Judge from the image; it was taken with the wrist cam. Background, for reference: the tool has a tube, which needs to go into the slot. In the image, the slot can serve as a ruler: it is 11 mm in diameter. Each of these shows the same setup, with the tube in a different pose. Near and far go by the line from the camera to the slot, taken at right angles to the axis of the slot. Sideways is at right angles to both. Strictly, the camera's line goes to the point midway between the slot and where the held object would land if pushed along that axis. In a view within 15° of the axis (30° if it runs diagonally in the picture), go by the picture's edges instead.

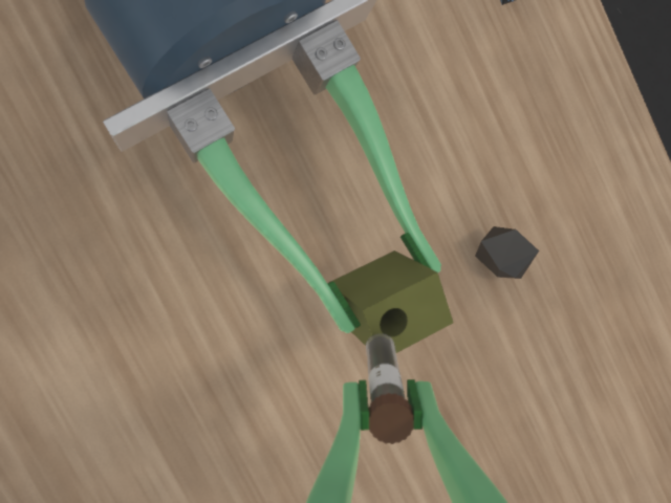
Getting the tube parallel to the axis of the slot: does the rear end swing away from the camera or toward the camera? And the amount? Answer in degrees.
away, 14°
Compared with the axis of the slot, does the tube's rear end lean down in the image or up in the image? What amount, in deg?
down, 15°
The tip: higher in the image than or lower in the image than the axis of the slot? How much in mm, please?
lower, 9.5 mm
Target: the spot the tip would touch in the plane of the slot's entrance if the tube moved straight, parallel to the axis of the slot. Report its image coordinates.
(377, 343)

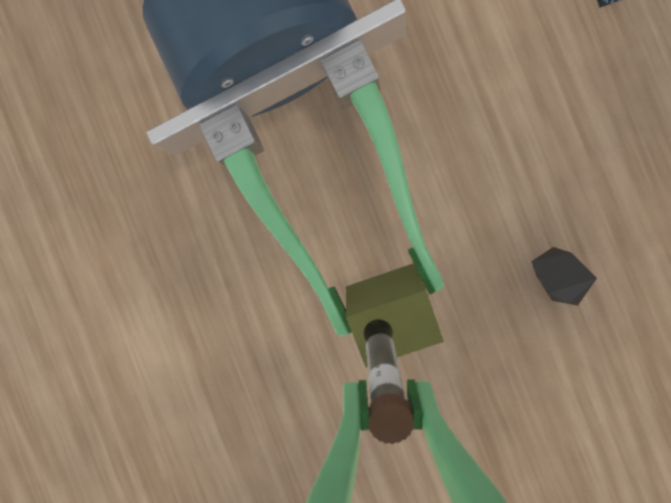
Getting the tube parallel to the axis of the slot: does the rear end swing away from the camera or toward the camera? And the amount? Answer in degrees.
0°
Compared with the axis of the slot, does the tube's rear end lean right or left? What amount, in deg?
0°
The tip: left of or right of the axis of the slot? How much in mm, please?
0.0 mm
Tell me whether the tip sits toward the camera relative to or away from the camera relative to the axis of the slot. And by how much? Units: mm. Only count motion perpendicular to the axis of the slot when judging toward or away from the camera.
0.0 mm
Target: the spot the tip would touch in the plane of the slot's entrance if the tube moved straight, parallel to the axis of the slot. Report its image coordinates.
(378, 333)

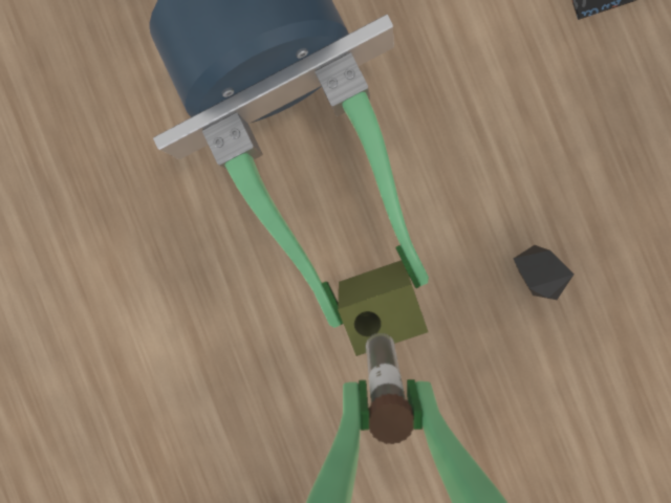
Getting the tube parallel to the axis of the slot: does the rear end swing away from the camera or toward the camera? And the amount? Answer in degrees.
0°
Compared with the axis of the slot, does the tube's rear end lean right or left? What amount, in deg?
0°
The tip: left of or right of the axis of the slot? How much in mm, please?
right, 3.7 mm
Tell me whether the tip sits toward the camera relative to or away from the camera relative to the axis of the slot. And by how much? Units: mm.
toward, 3.4 mm
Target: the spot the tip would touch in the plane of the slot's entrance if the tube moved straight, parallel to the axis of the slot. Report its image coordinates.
(375, 315)

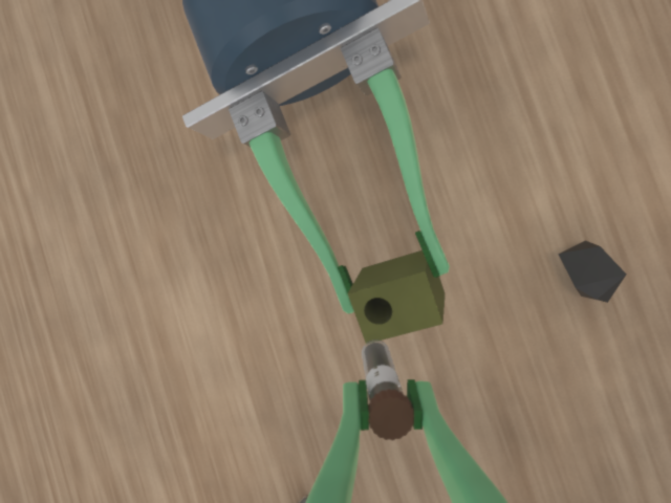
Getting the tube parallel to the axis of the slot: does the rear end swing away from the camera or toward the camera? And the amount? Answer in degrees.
away, 8°
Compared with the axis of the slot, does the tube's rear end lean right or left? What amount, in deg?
right, 11°
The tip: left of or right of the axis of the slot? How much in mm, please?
right, 4.1 mm
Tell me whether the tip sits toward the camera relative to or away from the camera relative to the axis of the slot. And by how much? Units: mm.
away, 7.2 mm
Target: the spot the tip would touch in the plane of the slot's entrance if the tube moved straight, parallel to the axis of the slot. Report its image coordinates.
(382, 331)

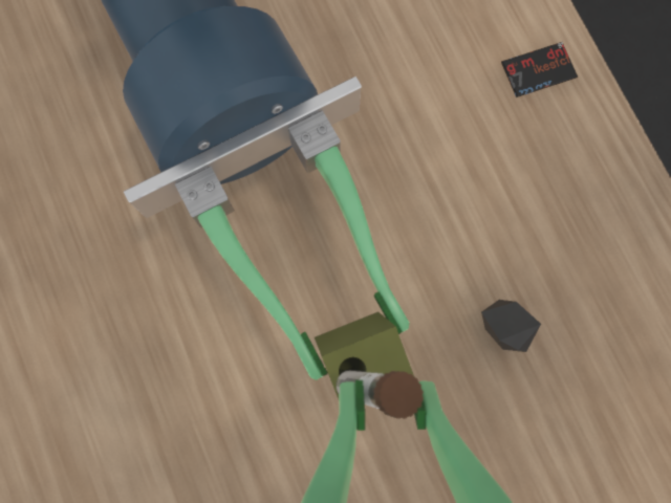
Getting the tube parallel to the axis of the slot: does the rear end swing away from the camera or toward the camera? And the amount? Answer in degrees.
away, 8°
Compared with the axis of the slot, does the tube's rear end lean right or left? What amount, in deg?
right, 13°
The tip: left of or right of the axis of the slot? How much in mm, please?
left, 3.4 mm
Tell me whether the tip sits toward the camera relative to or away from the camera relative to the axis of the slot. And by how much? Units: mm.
toward, 2.6 mm
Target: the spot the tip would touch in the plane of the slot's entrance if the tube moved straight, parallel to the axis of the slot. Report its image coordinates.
(341, 369)

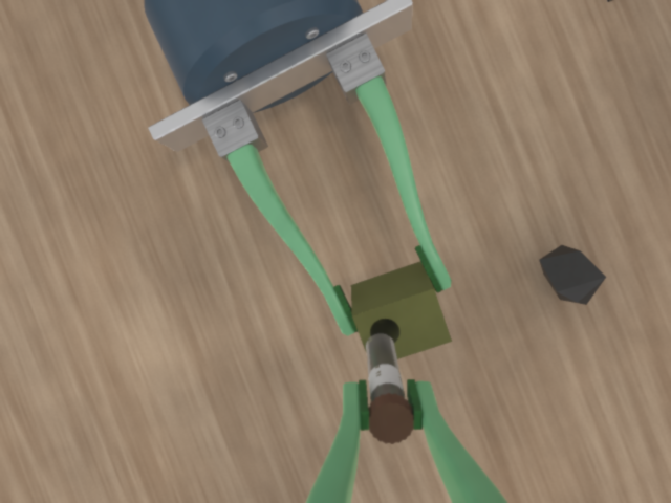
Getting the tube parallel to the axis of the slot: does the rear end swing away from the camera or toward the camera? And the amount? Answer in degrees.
0°
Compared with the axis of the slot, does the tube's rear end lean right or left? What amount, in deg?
0°
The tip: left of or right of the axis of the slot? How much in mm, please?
left, 2.5 mm
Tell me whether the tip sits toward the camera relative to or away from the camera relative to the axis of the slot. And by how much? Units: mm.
away, 1.6 mm
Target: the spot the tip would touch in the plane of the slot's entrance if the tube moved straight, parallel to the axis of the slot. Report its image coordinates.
(378, 337)

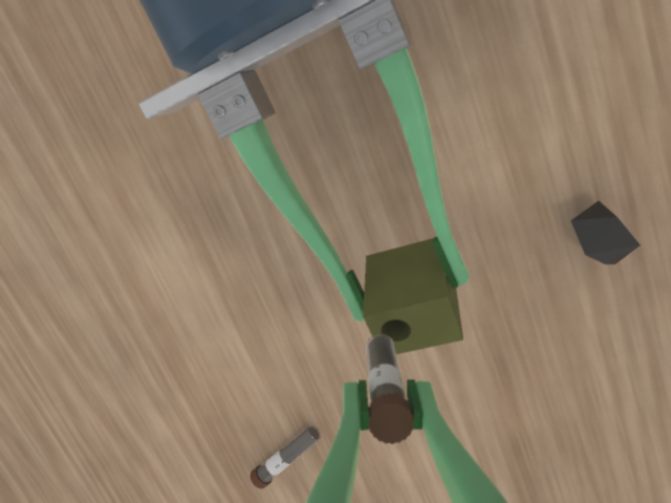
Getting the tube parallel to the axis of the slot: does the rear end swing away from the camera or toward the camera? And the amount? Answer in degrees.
away, 21°
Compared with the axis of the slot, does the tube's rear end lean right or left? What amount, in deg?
right, 4°
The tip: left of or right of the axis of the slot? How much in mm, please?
left, 5.7 mm
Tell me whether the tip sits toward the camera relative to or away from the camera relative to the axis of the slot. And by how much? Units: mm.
away, 0.3 mm
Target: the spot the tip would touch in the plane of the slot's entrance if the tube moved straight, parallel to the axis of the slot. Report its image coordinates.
(380, 331)

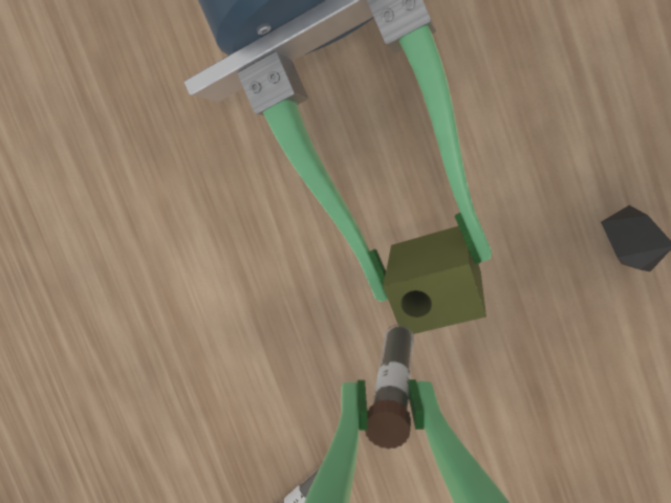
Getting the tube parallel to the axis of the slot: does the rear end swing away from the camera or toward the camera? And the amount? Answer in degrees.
away, 2°
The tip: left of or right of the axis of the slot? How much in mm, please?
left, 4.7 mm
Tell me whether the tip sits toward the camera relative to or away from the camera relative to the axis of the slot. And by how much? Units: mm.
away, 8.6 mm
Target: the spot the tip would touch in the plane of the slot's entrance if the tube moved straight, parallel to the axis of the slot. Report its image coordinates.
(400, 323)
